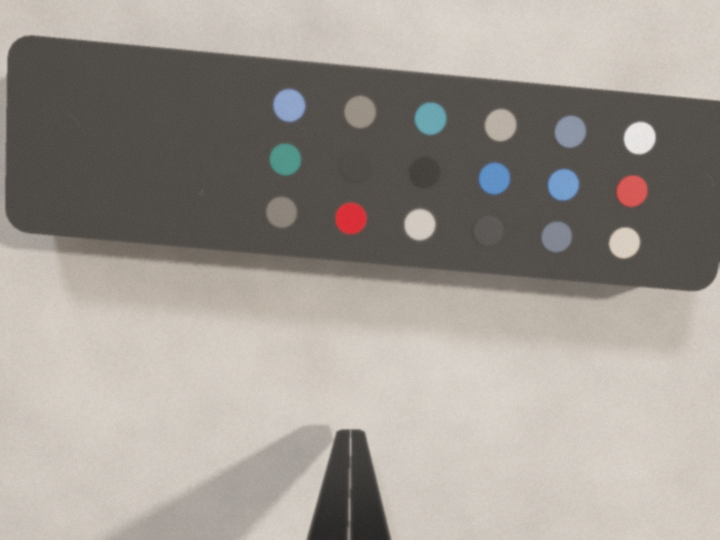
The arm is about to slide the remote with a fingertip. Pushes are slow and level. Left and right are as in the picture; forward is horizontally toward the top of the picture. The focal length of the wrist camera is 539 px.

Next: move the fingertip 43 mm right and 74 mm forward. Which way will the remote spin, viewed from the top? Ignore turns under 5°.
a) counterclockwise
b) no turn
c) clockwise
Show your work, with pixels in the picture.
The push goes from (350, 434) to (526, 142).
In the picture, it goes mostly up.
The center of mass is at (371, 170).
The push's line passes right of the center of mass.
Pushing up, right of the center of mass, turns it counterclockwise.
Answer: a
